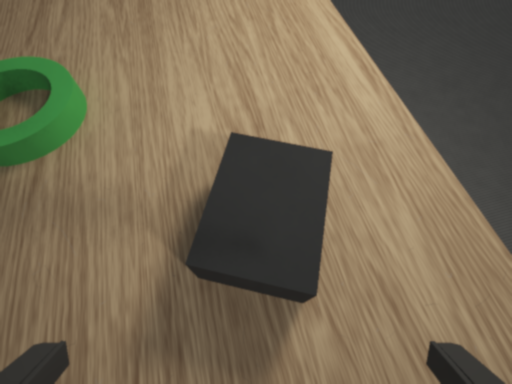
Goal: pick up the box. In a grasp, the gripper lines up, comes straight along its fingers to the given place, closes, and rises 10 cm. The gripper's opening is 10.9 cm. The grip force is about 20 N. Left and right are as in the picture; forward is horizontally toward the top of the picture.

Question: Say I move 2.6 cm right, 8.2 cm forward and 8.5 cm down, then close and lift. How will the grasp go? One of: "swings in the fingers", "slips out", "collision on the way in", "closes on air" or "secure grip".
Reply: collision on the way in

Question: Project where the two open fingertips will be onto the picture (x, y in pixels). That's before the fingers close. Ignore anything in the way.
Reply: (211, 213) and (360, 214)

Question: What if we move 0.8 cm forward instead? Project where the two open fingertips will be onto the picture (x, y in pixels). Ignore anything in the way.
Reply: (77, 321) and (419, 322)

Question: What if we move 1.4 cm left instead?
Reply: (21, 352) and (382, 352)

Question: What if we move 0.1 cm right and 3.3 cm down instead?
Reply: (119, 346) and (382, 347)

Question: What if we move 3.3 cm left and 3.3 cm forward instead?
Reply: (5, 245) and (310, 247)
